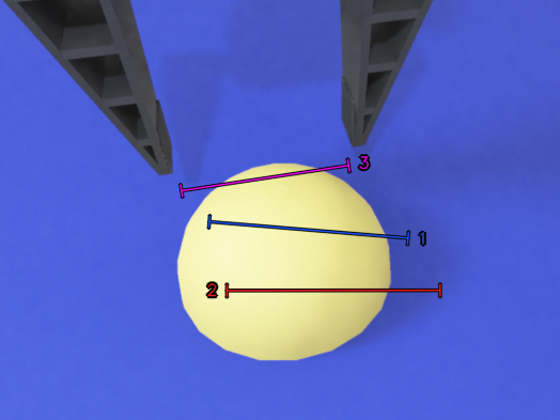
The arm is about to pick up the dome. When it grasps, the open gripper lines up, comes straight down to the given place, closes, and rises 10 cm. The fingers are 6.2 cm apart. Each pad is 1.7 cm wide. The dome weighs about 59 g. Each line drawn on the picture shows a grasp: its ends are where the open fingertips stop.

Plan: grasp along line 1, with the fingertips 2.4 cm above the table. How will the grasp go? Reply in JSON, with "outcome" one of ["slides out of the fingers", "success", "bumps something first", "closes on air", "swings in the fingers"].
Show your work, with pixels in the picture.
Open fingertips: (209, 221) and (408, 238)
Way in: a finger hits the dome at (209, 202).
Answer: {"outcome": "bumps something first"}
